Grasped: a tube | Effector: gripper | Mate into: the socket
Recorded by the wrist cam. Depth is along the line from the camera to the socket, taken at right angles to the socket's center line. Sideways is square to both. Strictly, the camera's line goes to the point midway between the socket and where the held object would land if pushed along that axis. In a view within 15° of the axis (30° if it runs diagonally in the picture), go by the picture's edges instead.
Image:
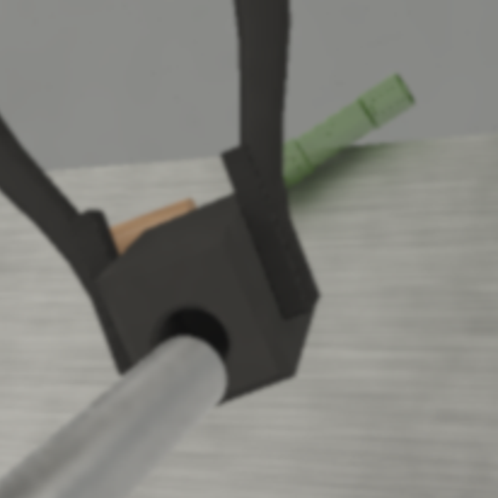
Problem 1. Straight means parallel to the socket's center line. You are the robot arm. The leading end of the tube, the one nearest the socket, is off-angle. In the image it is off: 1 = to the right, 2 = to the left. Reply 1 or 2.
1
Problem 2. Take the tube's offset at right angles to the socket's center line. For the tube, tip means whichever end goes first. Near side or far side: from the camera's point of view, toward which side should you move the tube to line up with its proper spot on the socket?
Far side
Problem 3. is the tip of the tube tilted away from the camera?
no
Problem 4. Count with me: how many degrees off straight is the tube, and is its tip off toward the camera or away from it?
6 degrees, toward the camera.
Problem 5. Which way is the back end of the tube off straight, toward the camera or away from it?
Away from the camera, by 6°.
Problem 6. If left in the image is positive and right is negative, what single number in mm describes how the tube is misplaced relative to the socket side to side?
-2.0 mm
